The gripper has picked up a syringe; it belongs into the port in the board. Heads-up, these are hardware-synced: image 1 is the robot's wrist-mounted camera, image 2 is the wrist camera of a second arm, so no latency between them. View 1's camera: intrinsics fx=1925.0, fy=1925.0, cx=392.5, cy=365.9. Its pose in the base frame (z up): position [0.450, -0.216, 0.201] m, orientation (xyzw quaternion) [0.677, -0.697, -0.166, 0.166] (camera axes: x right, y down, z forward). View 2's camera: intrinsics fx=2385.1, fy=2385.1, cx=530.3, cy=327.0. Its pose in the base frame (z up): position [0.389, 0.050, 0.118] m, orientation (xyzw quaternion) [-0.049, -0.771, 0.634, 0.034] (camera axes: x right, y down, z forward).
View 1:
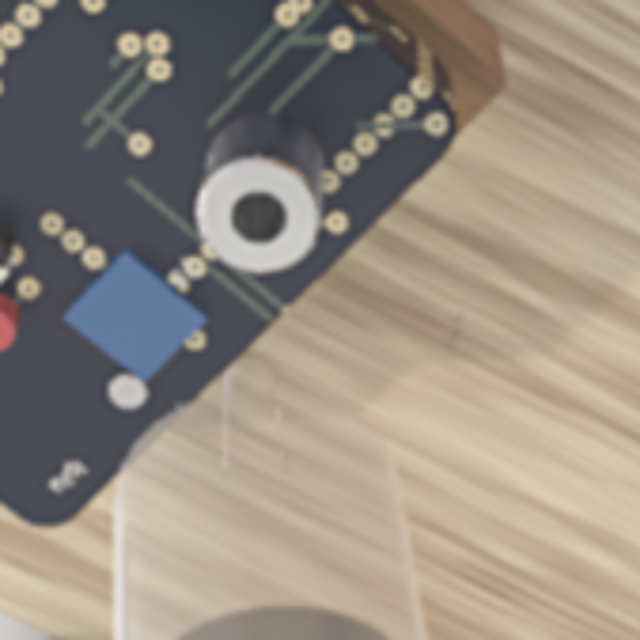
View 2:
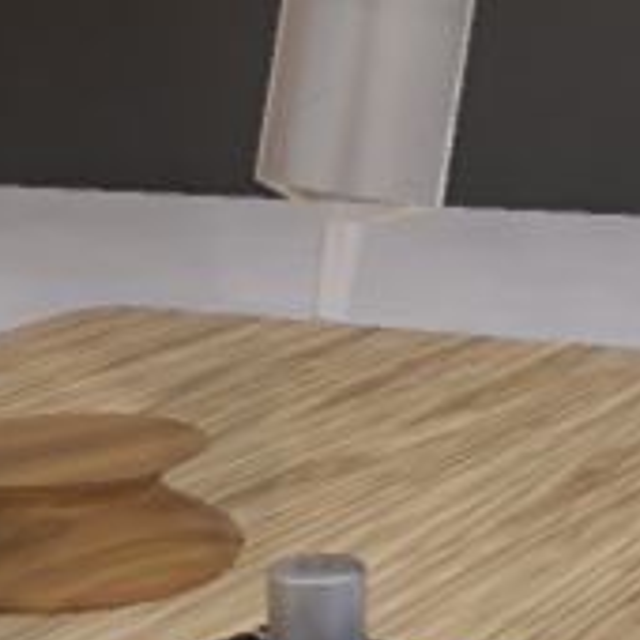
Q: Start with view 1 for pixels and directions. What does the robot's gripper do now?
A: Swing the syringe's tail end 7.7° left and 9.5° closer to the camera, pivoting on its leading end. Move the syringe 1 mm left and 2 mm closer to the camera. Then slide it straight in.

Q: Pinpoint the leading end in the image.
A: (247, 378)

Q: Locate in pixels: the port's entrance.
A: (259, 217)

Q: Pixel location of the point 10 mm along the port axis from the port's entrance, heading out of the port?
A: (252, 263)

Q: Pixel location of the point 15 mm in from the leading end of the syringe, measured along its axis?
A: (259, 507)

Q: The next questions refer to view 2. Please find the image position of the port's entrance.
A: (315, 565)

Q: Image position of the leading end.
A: (327, 321)

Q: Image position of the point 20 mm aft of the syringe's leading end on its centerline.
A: (357, 137)

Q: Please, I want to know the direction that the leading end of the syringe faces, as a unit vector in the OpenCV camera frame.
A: [-0.16, 0.98, 0.07]

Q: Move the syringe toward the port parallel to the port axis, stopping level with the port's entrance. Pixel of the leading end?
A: (334, 563)

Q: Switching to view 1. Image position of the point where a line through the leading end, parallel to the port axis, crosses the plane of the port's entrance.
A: (266, 238)
